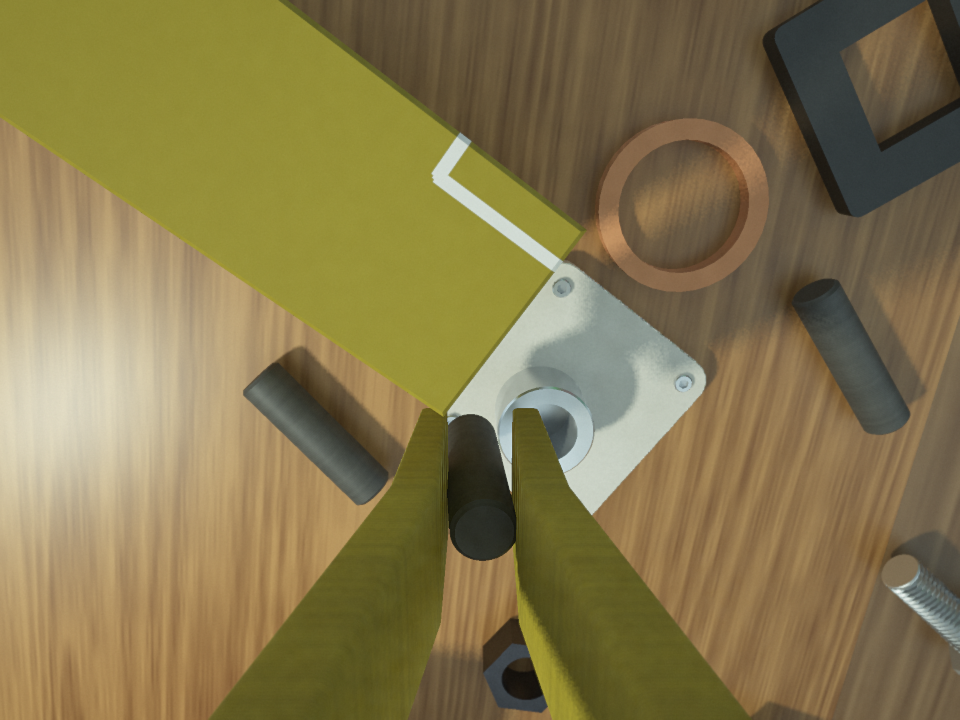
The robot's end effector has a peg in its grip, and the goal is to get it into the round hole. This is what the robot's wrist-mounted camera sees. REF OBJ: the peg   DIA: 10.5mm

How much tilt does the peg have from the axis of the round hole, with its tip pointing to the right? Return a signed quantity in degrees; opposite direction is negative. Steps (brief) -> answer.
Tip at [469, 437]
30 mm back along its center line: [480, 509]
If it were straight, that would be at [470, 510]
The difference has a component of 10.7 px to the right
At about 6.26 px/mm, that's 10.7 / 6.26 = 1.7 mm
Its rear end leans asin(1.7 / 30) = 3° that way, so its tip points to the left
Answer: -3
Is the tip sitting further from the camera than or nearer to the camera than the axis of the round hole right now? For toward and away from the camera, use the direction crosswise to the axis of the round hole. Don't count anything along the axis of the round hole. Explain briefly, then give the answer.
Tip at [469, 437], round hole at [546, 433]
Gap along the axis ≈ 6.5 mm
Pushed straight in, it lands at [469, 425]
Its miss has a component of 18.7 px nearer to the camera
Scale that way ≈ 4.46 px/mm
Offset = 18.7 / 4.46 = 4.2 mm
Answer: Nearer
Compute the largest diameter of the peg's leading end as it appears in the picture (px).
45 px
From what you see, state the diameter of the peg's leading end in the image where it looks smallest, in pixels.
41 px
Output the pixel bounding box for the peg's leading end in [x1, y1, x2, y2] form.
[447, 416, 492, 457]
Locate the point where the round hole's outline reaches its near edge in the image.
[542, 404]
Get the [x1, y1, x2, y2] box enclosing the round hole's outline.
[514, 403, 577, 462]
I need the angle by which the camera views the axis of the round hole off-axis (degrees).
23°
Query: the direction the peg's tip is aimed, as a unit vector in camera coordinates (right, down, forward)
[-0.07, -0.28, 0.96]
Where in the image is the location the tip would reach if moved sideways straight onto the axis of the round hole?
[549, 445]
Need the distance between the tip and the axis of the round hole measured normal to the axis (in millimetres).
16.1 mm
